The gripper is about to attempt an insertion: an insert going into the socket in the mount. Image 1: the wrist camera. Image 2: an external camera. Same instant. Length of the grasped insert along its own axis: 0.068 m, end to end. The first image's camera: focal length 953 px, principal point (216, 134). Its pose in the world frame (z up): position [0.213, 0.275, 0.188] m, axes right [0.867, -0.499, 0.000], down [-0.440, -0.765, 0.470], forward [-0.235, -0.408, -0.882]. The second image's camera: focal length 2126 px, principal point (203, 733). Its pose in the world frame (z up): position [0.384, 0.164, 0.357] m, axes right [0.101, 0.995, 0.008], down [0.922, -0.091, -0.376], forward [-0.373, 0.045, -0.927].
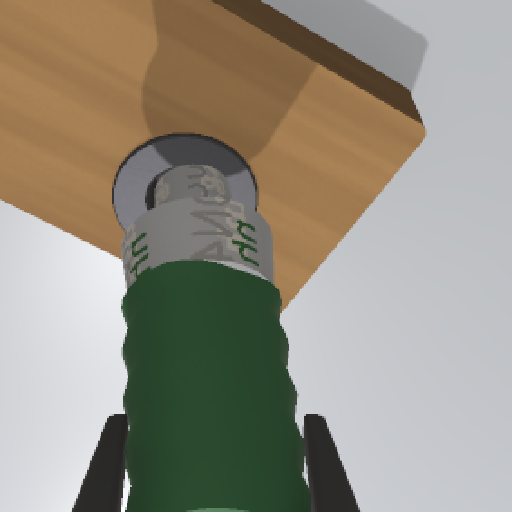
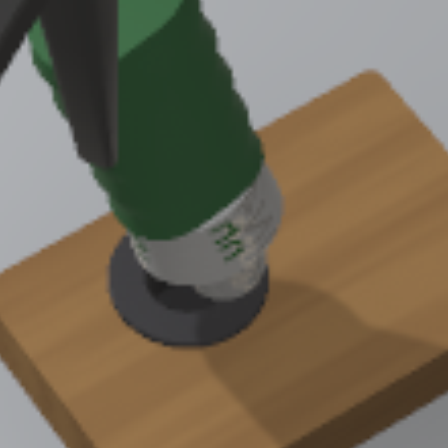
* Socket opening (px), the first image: (185, 200)
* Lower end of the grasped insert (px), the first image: (192, 189)
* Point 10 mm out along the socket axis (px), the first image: (183, 227)
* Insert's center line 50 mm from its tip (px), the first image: (212, 425)
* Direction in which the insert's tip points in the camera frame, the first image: [-0.08, -0.70, 0.71]
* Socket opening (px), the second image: (188, 275)
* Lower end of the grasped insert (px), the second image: (229, 267)
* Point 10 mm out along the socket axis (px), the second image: (188, 243)
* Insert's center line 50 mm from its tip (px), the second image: (143, 86)
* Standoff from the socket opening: 10.4 mm
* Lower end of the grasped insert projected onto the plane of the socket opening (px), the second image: (228, 299)
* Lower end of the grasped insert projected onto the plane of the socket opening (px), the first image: (193, 162)
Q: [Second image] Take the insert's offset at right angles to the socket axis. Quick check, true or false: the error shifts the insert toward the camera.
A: True
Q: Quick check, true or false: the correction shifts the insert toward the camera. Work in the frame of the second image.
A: False
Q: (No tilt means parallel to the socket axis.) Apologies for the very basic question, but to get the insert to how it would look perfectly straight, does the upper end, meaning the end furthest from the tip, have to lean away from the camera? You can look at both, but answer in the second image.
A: No
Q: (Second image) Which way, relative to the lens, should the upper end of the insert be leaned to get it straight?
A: Toward the lens
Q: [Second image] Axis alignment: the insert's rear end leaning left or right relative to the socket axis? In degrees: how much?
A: Left, 17°
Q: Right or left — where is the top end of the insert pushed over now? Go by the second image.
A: It is pushed over to the left.
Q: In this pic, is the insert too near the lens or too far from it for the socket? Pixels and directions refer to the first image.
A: Too near
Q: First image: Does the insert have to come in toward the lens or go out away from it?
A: out
